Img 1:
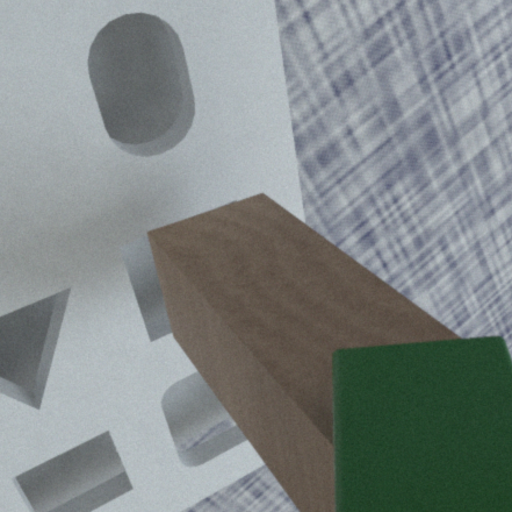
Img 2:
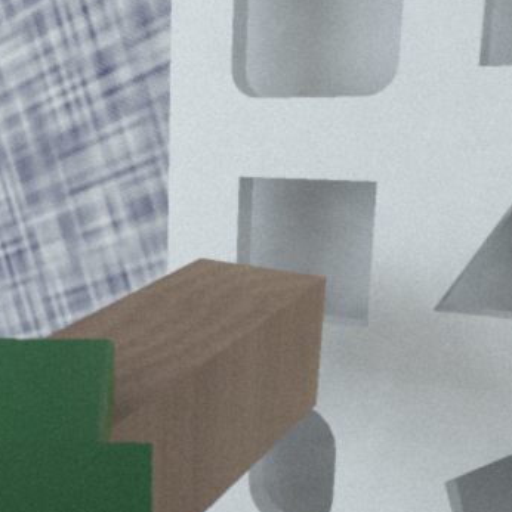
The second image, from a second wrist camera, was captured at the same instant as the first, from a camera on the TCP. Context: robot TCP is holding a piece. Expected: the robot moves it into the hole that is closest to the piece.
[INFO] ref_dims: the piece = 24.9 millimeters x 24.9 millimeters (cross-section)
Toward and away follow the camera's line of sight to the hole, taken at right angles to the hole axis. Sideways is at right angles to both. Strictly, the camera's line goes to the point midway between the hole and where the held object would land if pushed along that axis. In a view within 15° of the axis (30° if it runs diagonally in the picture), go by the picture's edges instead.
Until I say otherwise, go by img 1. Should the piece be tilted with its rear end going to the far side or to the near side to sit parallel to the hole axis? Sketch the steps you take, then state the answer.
If it were straight, the piece would be seen about 40° from end-on
It's seen about 34° from end-on
Its rear end leans 40 - 34 = 6° to the near side, so its leading end points to the far side
=> Far side

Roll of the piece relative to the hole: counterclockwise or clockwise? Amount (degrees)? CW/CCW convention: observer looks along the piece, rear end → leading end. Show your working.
Across its leading end, its midline runs from (164, 282) to (263, 245)
Matched to the hole, that would run from (165, 284) to (263, 242)
So it's rolled about 3° clockwise
=> Clockwise, 3°

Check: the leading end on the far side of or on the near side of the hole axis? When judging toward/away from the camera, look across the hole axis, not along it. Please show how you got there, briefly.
Img 1: leading end at (215, 263), hole at (192, 272)
Img 2: leading end at (260, 328), hole at (301, 250)
Let g be the gap along the axis, d the offset away from img 1's camera, and s the offset to the right in img 1
s ≈ 5.1 mm
In img 1 it looks 1.4 mm out along the axis: 0.63 g + 0.78 d - 0.02 s = 1.4
In img 2 it looks 11.7 mm across the axis (down is positive): -1.0 d - 0.03 s = 11.7
Solving: g = 17.1 mm, d = -11.9 mm
=> Near side

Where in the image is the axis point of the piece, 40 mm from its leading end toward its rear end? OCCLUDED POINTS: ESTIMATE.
(310, 359)

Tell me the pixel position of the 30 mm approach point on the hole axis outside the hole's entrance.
(250, 345)

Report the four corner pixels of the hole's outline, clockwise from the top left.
(119, 247), (236, 199), (255, 293), (150, 342)

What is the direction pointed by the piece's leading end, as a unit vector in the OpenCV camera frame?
[-0.50, -0.37, 0.78]

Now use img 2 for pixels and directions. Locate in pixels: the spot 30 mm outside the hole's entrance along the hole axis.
(235, 271)

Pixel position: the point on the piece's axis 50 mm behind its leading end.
(119, 428)

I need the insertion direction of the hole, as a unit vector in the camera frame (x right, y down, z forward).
[0.57, -0.20, 0.79]

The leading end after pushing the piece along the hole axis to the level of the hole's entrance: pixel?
(295, 312)

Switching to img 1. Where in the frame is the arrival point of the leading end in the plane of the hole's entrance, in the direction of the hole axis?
(184, 226)
